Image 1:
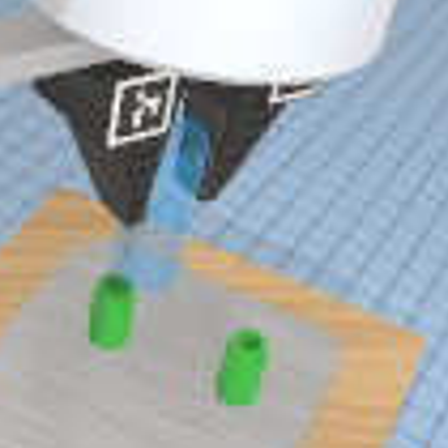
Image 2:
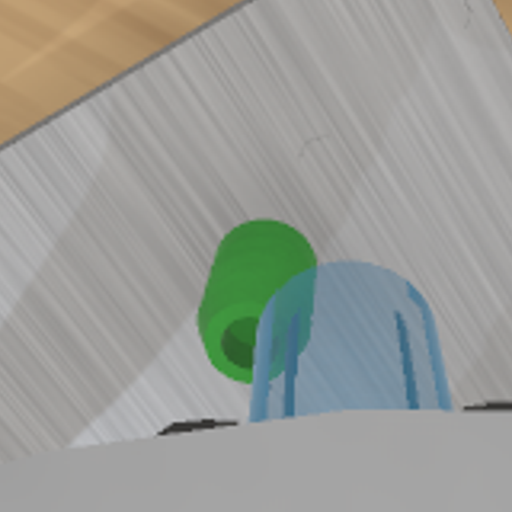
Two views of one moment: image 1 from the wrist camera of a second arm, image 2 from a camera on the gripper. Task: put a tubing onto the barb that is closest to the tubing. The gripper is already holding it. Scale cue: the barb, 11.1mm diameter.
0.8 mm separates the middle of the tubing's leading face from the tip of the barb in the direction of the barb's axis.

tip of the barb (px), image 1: [115, 284]
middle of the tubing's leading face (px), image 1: [144, 269]
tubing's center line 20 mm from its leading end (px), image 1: [157, 207]
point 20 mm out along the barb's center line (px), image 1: [123, 223]
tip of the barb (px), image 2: [250, 343]
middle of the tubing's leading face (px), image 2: [347, 342]
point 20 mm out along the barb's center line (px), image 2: [227, 457]
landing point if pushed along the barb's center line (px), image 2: [347, 338]
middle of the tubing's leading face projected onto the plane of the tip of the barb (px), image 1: [144, 272]

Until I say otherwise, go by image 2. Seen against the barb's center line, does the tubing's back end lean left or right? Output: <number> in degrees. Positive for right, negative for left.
3

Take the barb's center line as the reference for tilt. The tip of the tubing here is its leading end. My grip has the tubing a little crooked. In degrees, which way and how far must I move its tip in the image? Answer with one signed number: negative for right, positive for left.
-3°

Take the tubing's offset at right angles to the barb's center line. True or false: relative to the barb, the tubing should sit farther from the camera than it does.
True

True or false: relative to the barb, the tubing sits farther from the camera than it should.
False

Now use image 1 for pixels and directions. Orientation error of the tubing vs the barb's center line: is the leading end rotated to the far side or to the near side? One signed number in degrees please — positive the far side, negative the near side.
-2

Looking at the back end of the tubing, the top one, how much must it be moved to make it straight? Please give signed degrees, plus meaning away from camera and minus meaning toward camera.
-2°
